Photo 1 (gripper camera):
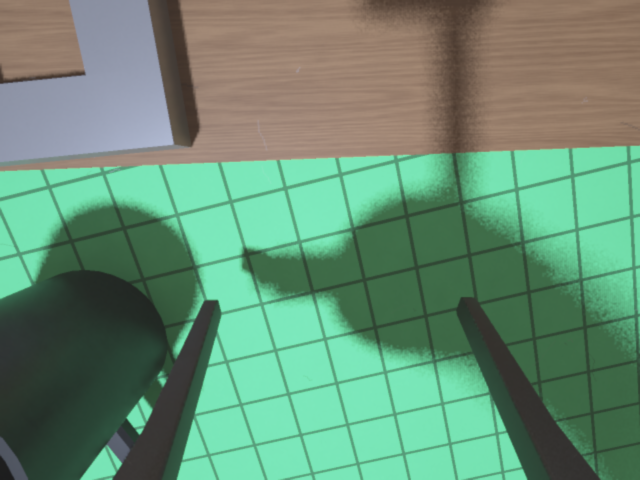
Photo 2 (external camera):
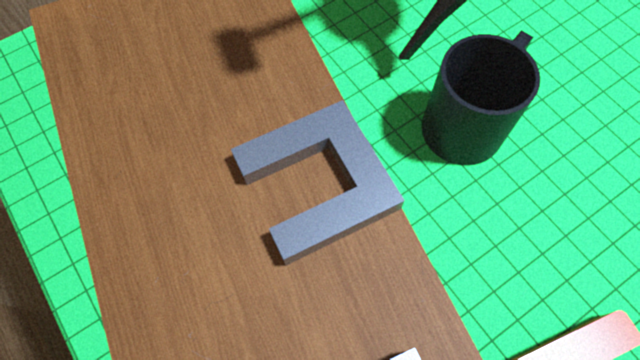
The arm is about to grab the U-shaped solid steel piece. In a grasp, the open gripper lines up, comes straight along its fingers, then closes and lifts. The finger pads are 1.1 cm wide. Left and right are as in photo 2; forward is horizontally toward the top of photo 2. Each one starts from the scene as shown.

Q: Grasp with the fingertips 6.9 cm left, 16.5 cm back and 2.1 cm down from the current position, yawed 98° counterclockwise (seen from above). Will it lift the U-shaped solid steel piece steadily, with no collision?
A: No.

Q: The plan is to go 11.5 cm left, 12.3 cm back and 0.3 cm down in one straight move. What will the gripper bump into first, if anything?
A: Nothing

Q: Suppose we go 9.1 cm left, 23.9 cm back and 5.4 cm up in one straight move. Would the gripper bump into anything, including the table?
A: No.

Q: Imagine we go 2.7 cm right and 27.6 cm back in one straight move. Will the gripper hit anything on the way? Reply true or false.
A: true
